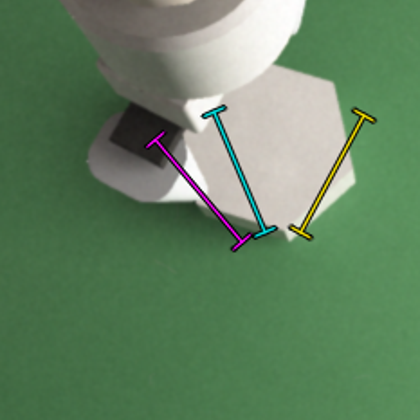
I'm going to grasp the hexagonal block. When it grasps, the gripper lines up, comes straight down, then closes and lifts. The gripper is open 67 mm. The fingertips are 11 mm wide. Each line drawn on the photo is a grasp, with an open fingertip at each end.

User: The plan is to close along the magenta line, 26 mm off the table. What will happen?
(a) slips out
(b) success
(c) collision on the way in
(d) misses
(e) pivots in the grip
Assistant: a
